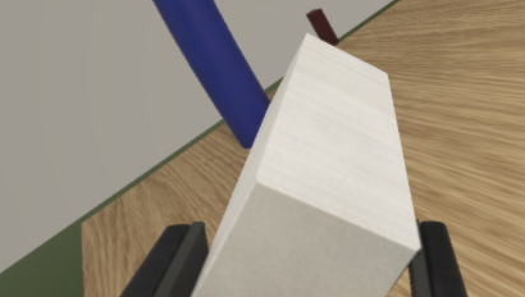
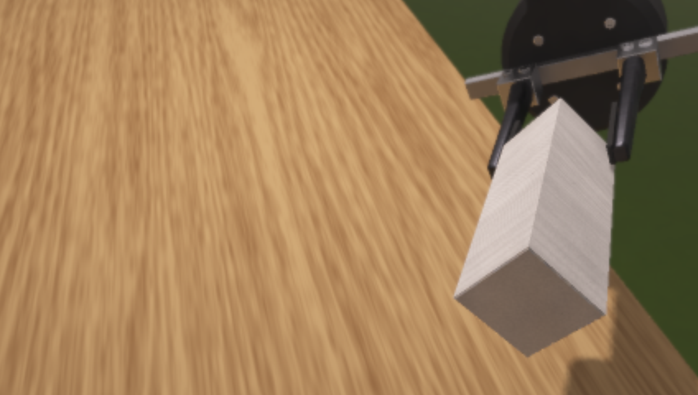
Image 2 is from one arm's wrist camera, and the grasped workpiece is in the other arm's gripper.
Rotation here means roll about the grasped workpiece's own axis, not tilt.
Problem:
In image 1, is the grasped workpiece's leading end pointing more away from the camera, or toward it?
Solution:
away
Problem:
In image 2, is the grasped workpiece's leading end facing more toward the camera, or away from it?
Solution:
toward
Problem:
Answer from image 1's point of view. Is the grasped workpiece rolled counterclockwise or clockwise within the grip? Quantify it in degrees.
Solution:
clockwise, 29 degrees
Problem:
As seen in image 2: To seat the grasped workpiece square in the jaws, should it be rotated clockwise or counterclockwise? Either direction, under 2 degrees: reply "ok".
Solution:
clockwise
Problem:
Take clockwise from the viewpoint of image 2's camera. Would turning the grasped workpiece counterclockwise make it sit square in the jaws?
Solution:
no
